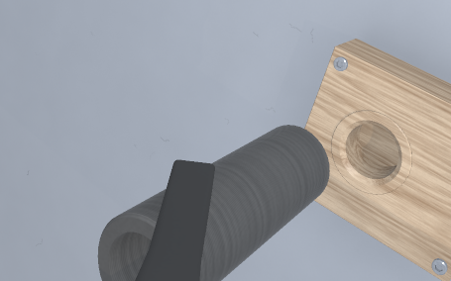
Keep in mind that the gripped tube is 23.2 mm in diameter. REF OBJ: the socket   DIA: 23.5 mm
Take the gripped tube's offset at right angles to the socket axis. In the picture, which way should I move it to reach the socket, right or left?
left
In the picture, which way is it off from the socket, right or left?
right
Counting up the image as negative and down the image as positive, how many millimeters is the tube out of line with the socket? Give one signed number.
-22 mm
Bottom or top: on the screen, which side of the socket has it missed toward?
top
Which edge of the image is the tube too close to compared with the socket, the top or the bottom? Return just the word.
top
